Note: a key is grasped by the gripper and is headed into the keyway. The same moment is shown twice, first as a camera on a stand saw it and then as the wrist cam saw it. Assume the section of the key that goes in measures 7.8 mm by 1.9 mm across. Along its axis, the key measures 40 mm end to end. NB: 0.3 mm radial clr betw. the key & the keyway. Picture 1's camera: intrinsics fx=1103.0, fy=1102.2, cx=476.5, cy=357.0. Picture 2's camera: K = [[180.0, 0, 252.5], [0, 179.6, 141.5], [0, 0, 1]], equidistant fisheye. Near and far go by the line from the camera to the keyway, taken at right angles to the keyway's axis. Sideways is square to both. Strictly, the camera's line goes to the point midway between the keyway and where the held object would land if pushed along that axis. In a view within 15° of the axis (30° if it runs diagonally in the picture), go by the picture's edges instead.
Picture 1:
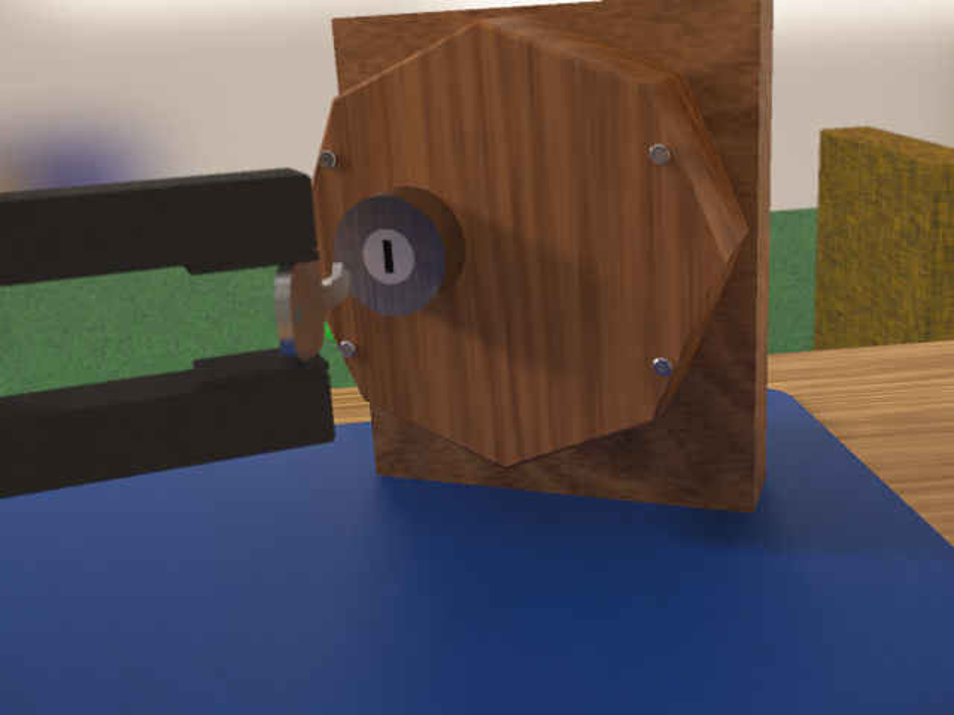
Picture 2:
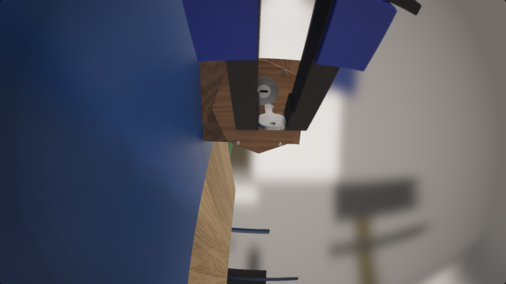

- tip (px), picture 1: x=345, y=276
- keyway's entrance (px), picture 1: x=388, y=256
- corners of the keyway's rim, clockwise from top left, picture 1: x=382, y=240, x=391, y=240, x=394, y=273, x=385, y=273
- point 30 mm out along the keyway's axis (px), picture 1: x=329, y=287
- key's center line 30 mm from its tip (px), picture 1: x=300, y=308
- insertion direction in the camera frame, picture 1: [0.36, -0.31, 0.88]
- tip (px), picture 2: x=268, y=104
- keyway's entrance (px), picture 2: x=263, y=91
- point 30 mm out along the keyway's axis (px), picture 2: x=264, y=95
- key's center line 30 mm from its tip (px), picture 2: x=271, y=121
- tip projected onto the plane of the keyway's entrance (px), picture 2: x=267, y=98
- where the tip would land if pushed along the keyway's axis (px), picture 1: x=412, y=241
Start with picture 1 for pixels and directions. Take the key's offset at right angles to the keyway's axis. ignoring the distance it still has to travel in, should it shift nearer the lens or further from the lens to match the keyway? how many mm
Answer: further from the lens, 7.9 mm
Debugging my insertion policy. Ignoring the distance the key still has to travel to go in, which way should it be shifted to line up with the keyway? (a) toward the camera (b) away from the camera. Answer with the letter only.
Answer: b
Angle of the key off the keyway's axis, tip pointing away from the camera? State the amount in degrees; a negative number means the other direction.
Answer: 11.6
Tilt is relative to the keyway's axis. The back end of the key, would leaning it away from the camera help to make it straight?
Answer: Yes
